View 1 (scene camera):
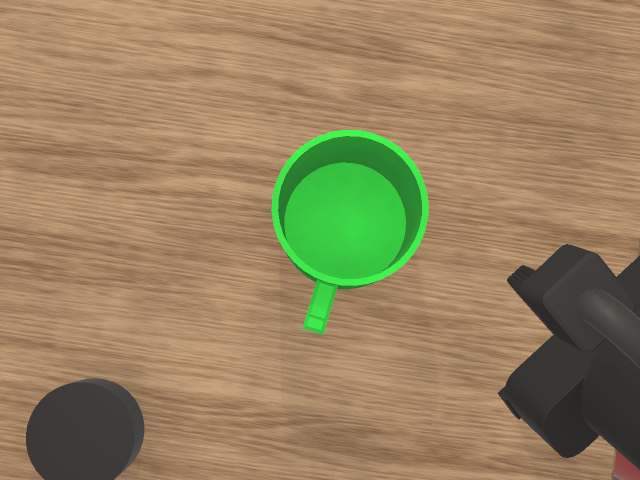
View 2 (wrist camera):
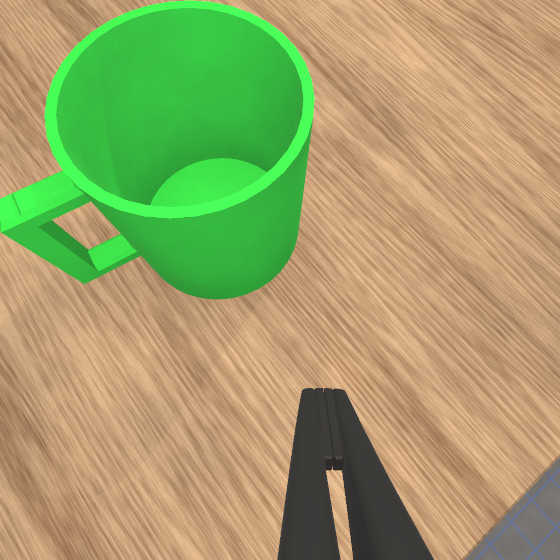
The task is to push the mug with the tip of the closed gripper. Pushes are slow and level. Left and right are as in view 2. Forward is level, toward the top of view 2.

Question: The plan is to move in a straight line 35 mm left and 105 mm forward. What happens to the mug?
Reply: It slides, and turns counterclockwise by about 35° (seen from above).

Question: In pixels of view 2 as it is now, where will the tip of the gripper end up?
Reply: (222, 108)

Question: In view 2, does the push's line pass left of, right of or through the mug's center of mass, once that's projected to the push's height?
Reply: Right of it

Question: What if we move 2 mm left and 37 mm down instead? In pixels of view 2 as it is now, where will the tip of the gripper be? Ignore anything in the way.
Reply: (308, 395)

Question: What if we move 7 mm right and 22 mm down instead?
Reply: (335, 394)

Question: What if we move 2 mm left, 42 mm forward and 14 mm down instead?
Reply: (309, 276)

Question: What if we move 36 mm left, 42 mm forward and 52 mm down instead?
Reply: (229, 302)
